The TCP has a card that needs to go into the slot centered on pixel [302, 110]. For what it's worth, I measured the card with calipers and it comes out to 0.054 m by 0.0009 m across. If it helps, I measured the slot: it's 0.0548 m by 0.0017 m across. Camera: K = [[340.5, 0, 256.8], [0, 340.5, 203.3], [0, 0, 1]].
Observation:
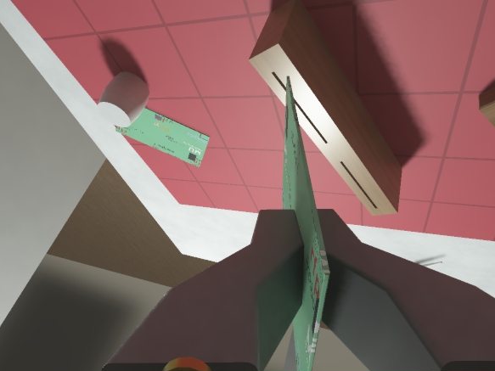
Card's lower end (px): (285, 144)
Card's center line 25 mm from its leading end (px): (289, 181)
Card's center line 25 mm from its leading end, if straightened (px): (268, 197)
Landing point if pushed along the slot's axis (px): (310, 64)

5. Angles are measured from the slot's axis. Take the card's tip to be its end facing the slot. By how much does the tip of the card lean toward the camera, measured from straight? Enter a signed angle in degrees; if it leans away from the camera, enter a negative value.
-23°

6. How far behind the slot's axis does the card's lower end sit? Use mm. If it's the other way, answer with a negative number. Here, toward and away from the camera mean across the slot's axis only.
-29.5

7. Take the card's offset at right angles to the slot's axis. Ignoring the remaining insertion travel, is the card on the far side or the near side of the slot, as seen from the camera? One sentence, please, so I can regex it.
It is on the near side.

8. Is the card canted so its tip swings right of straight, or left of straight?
Left

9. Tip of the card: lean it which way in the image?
Right

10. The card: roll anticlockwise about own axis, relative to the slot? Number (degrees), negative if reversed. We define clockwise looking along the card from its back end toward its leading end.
-35

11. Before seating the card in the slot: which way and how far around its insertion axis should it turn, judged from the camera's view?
counterclockwise 35°
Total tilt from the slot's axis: 26 deg
